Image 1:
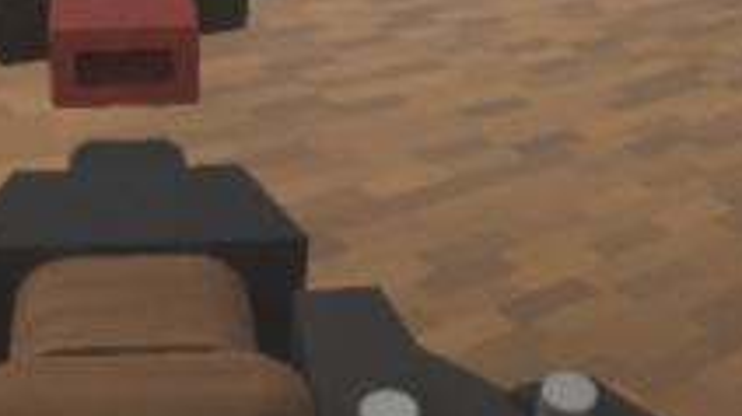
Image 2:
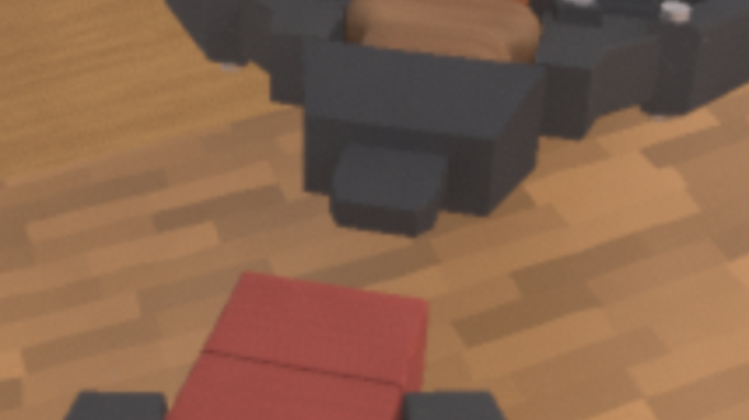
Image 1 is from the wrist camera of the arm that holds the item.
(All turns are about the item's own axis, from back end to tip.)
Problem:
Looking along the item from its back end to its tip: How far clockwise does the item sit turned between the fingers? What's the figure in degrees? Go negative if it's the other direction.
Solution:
0
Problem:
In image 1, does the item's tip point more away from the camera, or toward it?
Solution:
Away
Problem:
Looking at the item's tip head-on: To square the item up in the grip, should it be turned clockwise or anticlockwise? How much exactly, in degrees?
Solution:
0°
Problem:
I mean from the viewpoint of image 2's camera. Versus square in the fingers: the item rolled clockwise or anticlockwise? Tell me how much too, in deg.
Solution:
0°
